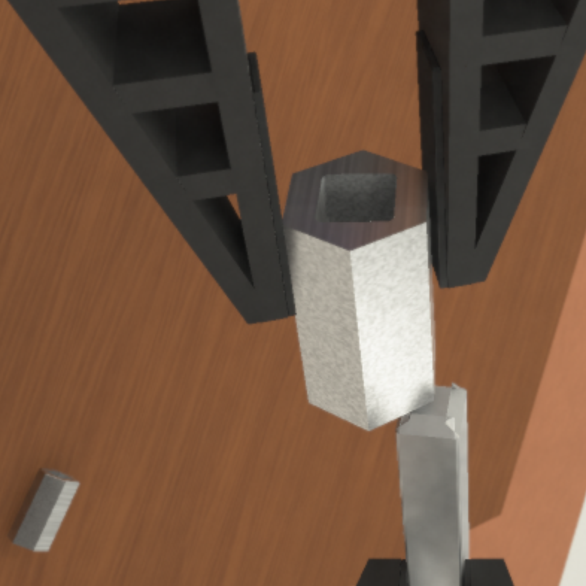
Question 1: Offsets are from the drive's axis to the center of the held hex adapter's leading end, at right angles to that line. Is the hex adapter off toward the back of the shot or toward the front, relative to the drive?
Toward the back
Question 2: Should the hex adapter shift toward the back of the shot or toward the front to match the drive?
Toward the front
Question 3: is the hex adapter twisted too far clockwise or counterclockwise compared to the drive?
counterclockwise
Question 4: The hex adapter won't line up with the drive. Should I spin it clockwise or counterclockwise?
Spin it 8° clockwise.
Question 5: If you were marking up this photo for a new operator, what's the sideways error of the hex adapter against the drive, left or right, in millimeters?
Left, 5.5 mm
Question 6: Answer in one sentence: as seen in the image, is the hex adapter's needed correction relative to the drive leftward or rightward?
Its needed correction is rightward.
